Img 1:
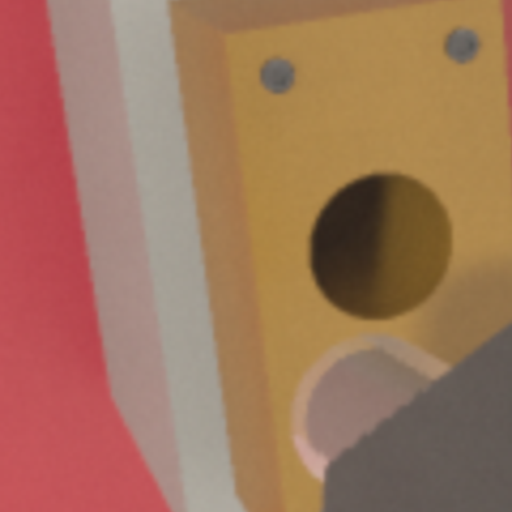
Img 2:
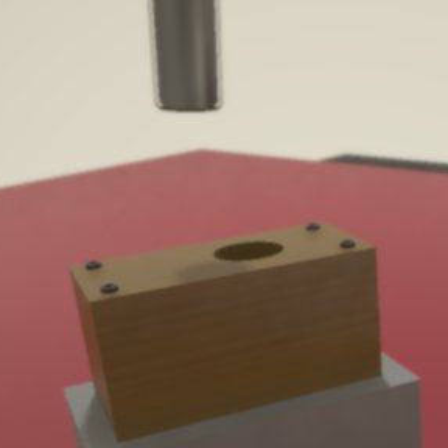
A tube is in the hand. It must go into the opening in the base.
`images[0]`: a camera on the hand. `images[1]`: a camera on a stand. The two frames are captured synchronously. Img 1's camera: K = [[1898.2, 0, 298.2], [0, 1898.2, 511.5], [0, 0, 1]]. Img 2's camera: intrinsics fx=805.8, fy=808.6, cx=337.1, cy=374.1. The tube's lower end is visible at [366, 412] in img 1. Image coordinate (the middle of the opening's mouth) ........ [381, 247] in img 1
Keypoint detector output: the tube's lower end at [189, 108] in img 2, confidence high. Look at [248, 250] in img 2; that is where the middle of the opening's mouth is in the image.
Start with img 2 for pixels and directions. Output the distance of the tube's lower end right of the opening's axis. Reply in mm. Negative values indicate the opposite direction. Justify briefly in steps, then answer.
Leading end at [189, 108], opening at [248, 250]
Gap along the axis ≈ 35.5 mm
Pushed straight in, it lands at [207, 244]
Its miss has a component of 39.8 px left
Scale that way ≈ 3.78 px/mm
Offset = 39.8 / 3.78 = 10.5 mm
So: -10.5
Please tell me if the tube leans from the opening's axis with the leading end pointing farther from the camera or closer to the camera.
Farther
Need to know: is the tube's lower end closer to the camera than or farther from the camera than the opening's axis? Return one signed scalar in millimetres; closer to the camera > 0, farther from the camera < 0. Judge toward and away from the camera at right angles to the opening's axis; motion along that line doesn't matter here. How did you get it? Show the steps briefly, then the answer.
Img 2: leading end at [189, 108], opening at [248, 250]
Img 1: leading end at [366, 412], opening at [381, 247]
Let g be the gap along the axis, d the offset away from img 2's camera, and s the offset to the right in img 2
s ≈ -10.5 mm
In img 2 it looks 36.9 mm out along the axis: 0.97 g + 0.26 d + 0.01 s = 36.9
In img 1 it looks 9.8 mm out along the axis: 0.37 g - 0.79 d - 0.48 s = 9.8
Solving: g = 35.3 mm, d = 10.5 mm
So: -10.5
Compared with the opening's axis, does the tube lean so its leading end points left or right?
Left
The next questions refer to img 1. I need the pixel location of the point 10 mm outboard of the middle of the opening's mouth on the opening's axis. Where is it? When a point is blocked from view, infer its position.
[405, 267]
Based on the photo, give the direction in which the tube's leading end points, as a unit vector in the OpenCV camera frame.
[-0.30, -0.28, 0.91]
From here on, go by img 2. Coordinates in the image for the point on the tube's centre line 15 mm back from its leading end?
[186, 44]
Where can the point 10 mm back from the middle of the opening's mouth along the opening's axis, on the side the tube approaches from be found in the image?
[244, 212]
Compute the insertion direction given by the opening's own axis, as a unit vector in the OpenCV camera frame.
[0.07, 0.91, 0.41]
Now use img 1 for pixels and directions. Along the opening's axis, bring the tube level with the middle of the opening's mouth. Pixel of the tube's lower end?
[285, 322]
